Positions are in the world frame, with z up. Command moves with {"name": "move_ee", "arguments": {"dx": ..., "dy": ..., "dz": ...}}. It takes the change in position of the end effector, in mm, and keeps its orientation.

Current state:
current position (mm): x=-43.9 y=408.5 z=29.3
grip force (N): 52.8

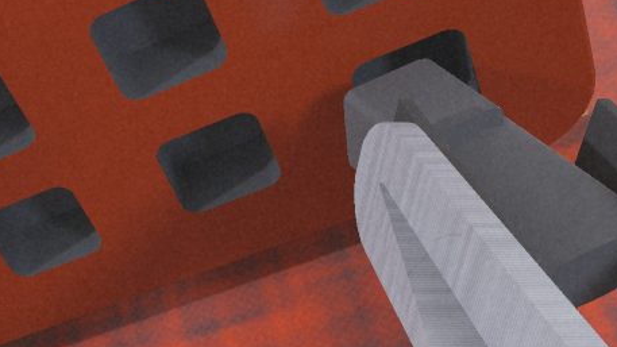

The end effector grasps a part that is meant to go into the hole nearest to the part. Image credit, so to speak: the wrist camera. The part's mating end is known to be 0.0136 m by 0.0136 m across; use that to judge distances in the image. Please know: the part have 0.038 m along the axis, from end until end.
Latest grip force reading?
52.8 N

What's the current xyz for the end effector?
x=-43.9 y=408.5 z=29.3

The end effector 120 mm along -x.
{"name": "move_ee", "arguments": {"dx": -120.0, "dy": 0.0, "dz": 0.0}}
